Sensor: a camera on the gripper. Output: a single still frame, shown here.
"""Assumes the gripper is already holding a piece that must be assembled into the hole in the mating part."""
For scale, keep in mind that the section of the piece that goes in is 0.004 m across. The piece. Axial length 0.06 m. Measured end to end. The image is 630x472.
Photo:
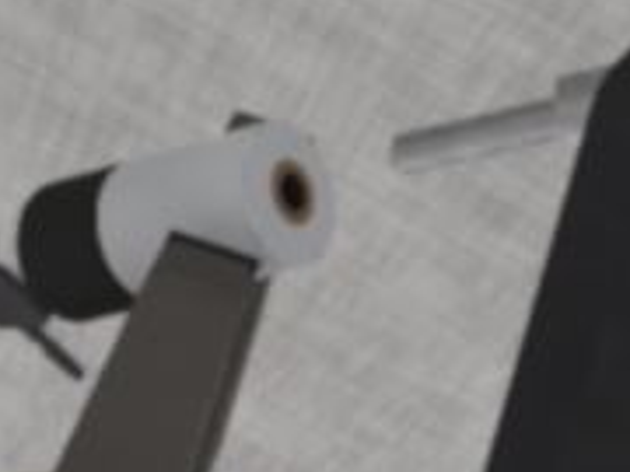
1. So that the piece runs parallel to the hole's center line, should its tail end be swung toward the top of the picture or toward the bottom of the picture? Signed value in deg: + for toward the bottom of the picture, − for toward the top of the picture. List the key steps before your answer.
Tip at (396, 155)
10 mm back along its center line: (492, 133)
If it were straight, that would be at (487, 131)
The difference has a component of 3.0 px toward the bottom of the picture
At about 10.45 px/mm, that's 3.0 / 10.45 = 0.3 mm
Its tail end leans asin(0.3 / 10) = 2° that way, so its tip points toward the top of the picture
Answer: -2

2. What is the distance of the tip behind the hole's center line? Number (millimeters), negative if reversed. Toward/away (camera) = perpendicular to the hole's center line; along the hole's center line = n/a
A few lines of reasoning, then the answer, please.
Tip at (396, 155), hole at (292, 192)
Gap along the axis ≈ 23.8 mm
Pushed straight in, it lands at (191, 210)
Its miss has a component of 102.0 px toward the viewer
Scale that way ≈ 5.87 px/mm
Offset = 102.0 / 5.87 = 17.4 mm
Answer: -17.4

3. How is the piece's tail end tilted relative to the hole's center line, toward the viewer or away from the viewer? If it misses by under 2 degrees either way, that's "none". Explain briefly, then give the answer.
Tip at (396, 155)
10 mm back along its center line: (492, 133)
If it were straight, that would be at (487, 131)
The difference has a component of 4.6 px away from the viewer
At about 4.9 px/mm, that's 4.6 / 4.9 = 0.9 mm
Its tail end leans asin(0.9 / 10) = 5° that way, so its tip points toward the viewer
Answer: away
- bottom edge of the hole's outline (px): (298, 212)
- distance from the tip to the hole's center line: 17.4 mm
